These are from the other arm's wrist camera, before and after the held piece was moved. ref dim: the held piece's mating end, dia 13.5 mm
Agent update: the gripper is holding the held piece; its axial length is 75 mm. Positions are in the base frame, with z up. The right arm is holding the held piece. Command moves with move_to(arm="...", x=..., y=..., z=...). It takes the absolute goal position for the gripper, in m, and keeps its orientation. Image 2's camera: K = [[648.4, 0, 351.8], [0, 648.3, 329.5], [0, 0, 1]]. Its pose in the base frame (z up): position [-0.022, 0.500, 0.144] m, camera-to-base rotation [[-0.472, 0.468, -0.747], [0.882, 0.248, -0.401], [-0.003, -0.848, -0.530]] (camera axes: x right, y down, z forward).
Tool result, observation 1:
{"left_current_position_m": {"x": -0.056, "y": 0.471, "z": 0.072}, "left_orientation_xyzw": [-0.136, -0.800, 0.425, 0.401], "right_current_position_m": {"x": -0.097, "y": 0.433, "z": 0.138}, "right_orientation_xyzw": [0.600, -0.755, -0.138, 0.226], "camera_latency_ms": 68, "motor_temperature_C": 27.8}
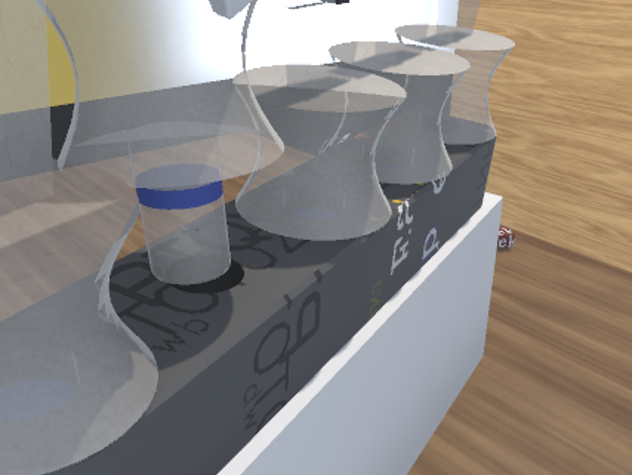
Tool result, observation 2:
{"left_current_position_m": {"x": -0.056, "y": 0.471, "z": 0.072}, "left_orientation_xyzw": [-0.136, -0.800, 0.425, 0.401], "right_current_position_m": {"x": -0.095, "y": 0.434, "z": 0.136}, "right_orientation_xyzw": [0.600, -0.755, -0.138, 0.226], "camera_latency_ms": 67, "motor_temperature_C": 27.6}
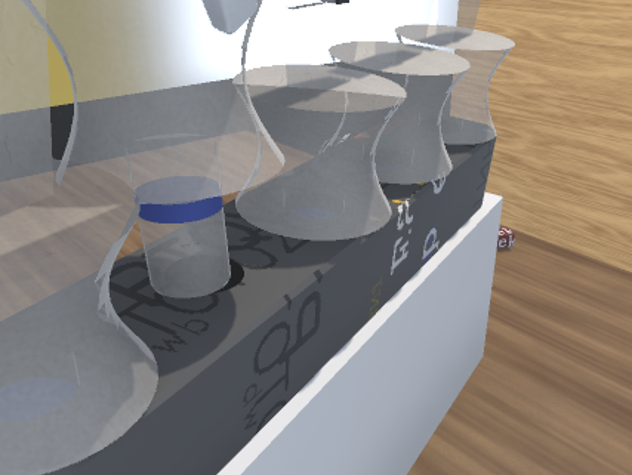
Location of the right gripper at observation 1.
{"x": -0.097, "y": 0.433, "z": 0.138}

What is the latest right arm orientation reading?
[0.600, -0.755, -0.138, 0.226]
